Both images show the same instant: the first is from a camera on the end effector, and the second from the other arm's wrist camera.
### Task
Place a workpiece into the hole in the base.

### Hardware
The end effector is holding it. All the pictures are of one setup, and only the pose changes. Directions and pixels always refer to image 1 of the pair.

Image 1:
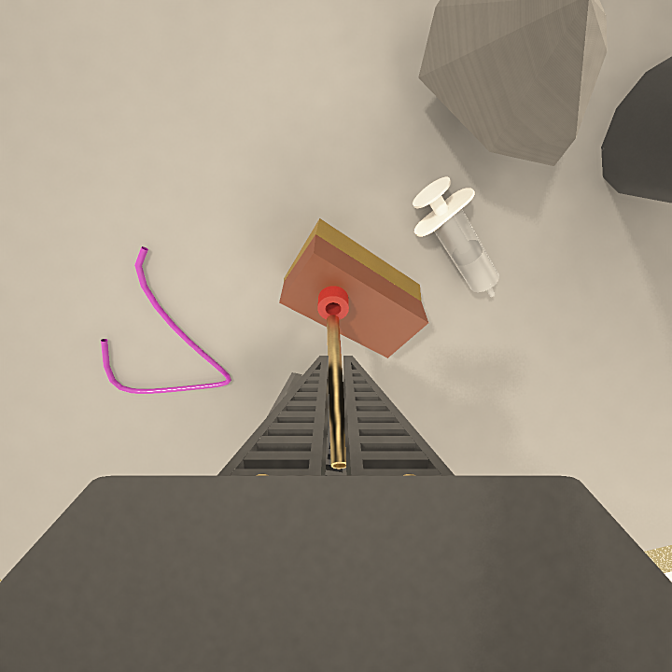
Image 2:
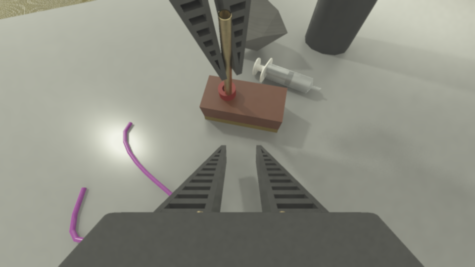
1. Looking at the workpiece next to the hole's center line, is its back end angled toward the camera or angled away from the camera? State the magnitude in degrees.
5° away

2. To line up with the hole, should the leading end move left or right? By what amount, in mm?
0.2 mm right

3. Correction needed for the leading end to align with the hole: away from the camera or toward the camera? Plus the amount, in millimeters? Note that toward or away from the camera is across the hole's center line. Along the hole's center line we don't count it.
6.3 mm toward
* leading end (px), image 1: (332, 319)
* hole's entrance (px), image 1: (333, 308)
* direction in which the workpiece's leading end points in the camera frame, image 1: [-0.04, -0.74, 0.68]
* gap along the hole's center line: 2.0 mm

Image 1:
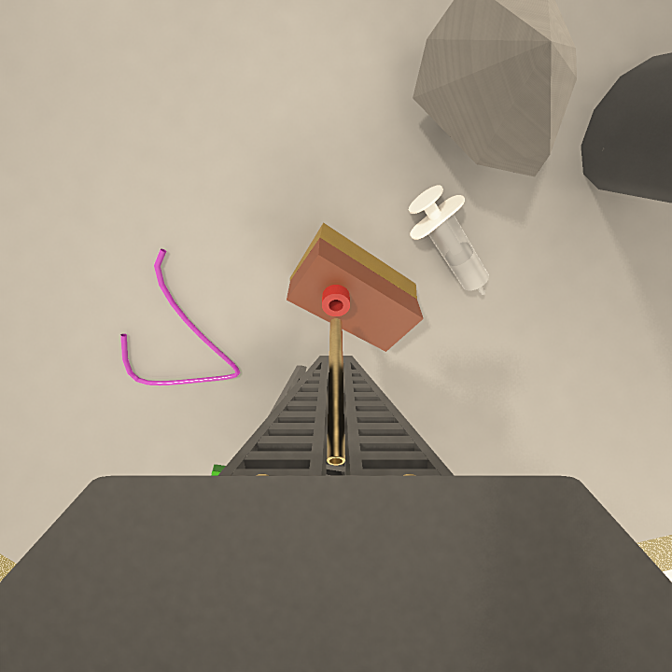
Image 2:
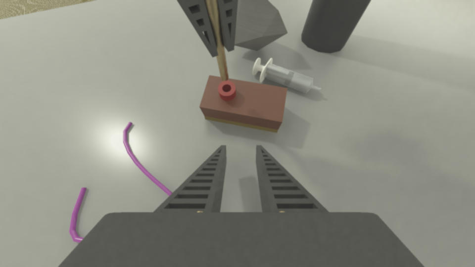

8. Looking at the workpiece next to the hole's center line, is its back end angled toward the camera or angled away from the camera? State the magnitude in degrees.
0°

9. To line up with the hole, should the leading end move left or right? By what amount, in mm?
0.0 mm

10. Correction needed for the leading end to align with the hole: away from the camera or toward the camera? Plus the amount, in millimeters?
0.0 mm
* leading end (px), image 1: (335, 322)
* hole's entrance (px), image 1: (335, 305)
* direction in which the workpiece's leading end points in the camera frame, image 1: [0.00, -0.68, 0.74]
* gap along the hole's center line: 17.5 mm

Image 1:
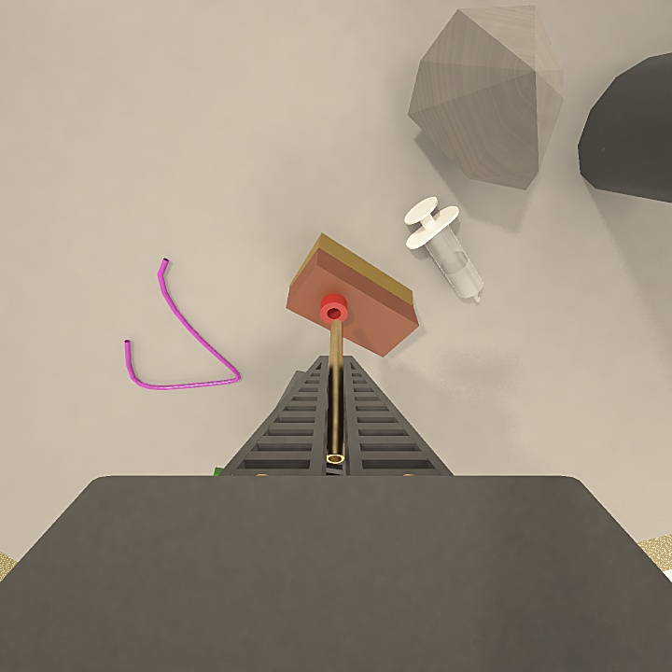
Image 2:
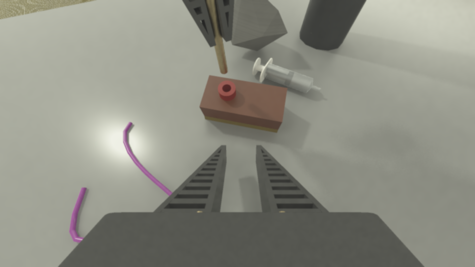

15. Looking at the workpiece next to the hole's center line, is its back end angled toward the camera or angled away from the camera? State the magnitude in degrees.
2° toward

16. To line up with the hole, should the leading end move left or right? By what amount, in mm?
1.8 mm left

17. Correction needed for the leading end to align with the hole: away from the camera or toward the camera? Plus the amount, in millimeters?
6.5 mm away
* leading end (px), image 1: (336, 324)
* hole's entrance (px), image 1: (333, 313)
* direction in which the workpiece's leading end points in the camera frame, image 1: [0.01, -0.65, 0.76]
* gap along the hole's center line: 18.7 mm
